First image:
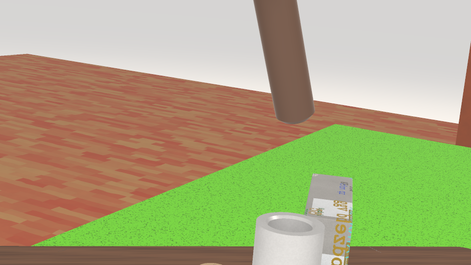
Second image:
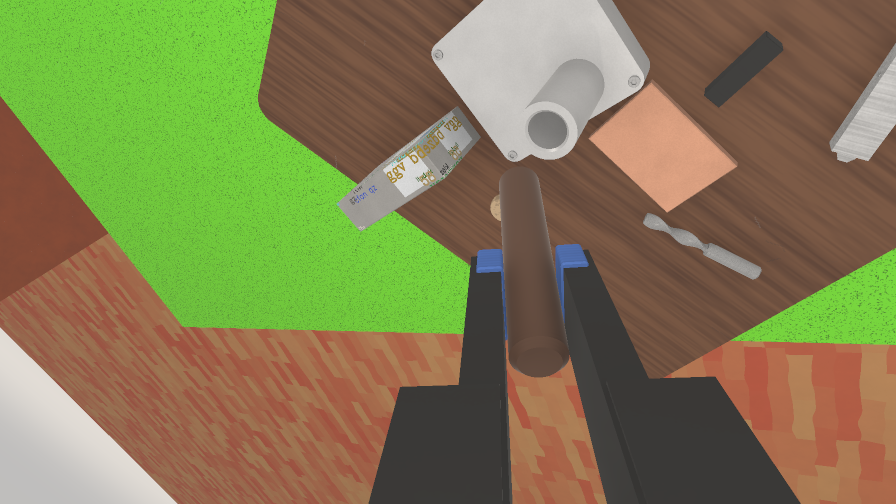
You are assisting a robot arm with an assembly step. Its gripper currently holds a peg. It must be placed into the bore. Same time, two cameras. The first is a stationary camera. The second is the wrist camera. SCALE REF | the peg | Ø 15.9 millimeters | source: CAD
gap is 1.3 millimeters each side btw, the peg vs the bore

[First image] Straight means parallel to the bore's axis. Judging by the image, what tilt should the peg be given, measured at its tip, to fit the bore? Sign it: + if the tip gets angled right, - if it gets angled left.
-14°

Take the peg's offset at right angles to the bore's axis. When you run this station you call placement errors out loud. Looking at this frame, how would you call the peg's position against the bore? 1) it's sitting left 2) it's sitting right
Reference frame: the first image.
1

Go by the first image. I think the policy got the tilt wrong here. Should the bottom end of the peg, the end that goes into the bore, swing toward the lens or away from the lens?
toward

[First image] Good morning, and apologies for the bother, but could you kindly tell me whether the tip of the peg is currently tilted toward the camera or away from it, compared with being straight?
Away
